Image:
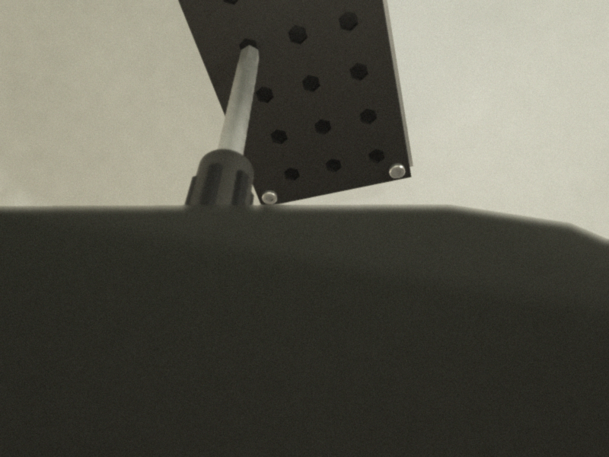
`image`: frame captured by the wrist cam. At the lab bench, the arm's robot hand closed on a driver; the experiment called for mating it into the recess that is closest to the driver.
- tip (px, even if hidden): (250, 54)
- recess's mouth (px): (248, 47)
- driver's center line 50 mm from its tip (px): (235, 128)
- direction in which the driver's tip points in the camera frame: [0.01, -0.67, 0.74]
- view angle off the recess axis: 22°
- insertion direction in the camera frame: [0.02, -0.64, 0.77]
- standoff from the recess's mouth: 2.9 mm
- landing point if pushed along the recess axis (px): (251, 50)

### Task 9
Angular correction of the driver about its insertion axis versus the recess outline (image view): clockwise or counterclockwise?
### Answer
counterclockwise

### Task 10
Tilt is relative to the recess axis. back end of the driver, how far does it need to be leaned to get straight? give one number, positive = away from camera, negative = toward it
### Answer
-2°

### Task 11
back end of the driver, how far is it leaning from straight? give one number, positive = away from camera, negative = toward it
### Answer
+2°

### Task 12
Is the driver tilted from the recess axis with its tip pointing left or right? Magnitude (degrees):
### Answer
left, 1°

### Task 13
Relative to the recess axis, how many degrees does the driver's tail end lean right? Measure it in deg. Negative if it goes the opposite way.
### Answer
1
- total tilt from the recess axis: 2°
